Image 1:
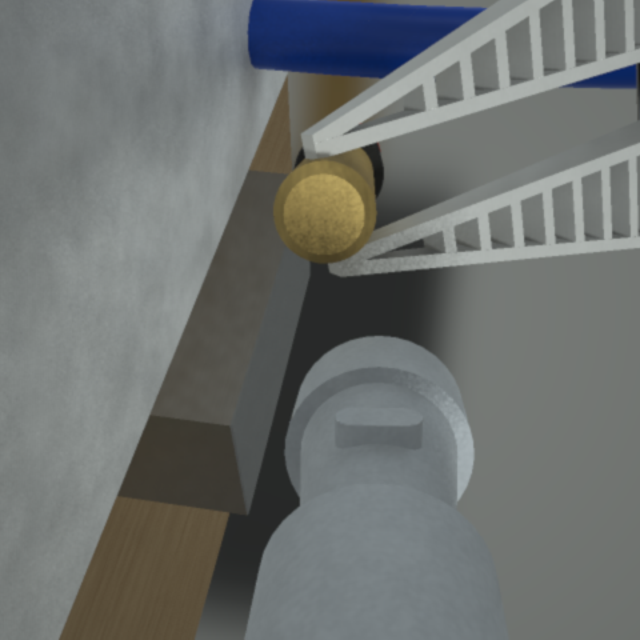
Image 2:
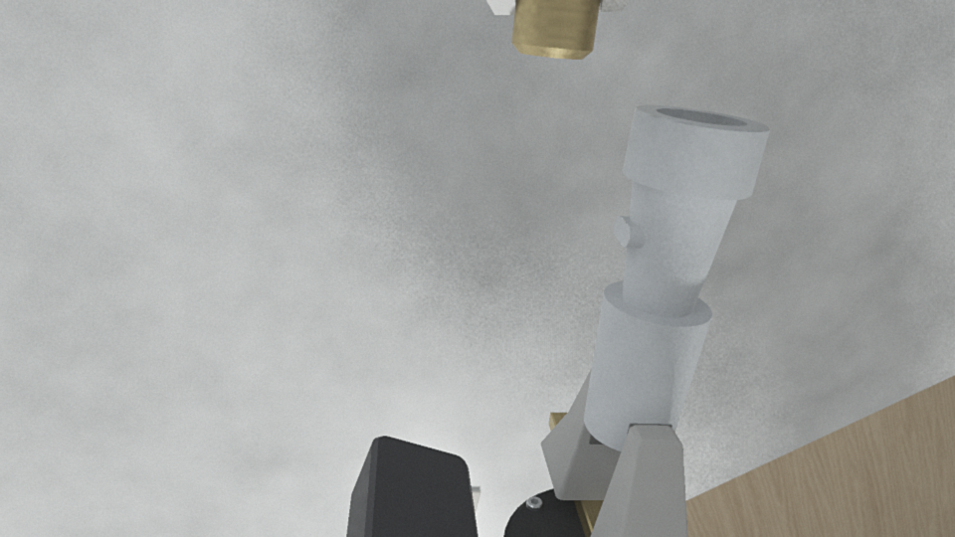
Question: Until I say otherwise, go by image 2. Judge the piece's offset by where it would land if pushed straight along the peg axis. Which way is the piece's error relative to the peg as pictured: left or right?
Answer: Right
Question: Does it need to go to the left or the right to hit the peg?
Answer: left
